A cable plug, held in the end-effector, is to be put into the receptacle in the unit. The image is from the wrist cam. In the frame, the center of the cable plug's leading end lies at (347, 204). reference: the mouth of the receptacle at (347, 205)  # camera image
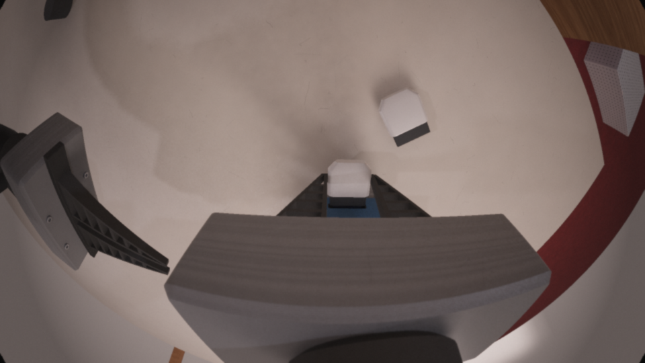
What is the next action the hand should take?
It's lined up and straight, so slide it straight in.
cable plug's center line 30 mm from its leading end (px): (349, 168)
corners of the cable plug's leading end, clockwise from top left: (329, 202), (364, 202), (365, 206), (329, 205)
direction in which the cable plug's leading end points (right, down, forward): [0.00, 0.86, 0.52]
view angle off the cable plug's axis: 53 deg
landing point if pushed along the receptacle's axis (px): (347, 205)
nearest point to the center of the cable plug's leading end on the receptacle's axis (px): (347, 204)
